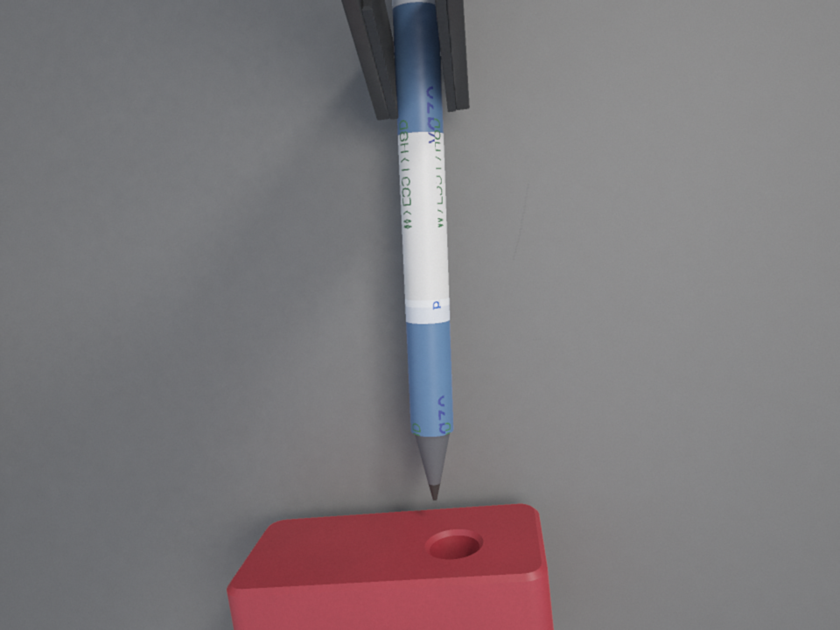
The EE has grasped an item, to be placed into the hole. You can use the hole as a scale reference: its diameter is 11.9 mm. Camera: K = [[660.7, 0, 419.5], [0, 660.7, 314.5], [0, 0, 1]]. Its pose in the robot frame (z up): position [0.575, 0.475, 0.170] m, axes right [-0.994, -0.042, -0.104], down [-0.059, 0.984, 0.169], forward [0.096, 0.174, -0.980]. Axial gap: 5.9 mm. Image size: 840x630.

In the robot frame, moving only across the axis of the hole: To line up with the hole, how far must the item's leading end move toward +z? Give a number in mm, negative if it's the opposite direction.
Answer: 11.6

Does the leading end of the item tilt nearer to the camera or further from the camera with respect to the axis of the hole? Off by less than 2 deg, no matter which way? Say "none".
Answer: none

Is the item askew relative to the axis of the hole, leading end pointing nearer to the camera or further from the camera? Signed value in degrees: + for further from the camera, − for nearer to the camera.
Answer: -1

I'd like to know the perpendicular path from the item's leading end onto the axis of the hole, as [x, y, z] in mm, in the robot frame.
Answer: [-4.7, -0.8, 11.6]

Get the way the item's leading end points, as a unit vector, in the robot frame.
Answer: [-0.08, 1.00, 0.02]

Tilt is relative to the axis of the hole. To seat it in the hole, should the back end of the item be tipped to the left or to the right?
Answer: left

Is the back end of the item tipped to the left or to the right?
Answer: right

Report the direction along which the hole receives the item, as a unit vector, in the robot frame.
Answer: [-0.16, 0.99, 0.00]

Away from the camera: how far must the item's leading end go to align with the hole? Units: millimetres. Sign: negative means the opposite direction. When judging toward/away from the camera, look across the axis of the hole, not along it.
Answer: -12.1

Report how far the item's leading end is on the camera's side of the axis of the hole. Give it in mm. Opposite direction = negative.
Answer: -12.1

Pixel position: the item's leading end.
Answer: (434, 499)

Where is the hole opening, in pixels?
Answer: (453, 543)

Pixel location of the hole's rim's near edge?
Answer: (455, 556)

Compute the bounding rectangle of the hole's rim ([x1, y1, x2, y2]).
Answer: [429, 531, 478, 557]

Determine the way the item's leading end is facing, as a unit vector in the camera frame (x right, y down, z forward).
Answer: [0.04, 0.99, 0.14]

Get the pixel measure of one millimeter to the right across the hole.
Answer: 4.2

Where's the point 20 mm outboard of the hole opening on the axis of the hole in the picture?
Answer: (444, 463)

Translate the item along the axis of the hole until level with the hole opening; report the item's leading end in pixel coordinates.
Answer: (437, 521)
